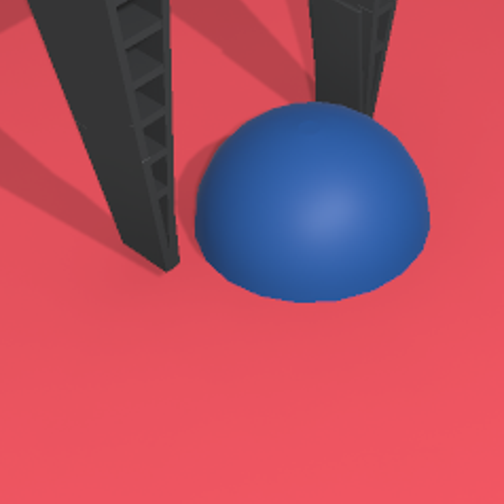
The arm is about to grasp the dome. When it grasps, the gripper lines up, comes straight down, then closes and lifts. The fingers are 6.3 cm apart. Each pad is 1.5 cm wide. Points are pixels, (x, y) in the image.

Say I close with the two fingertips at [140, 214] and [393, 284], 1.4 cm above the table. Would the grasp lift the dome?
No
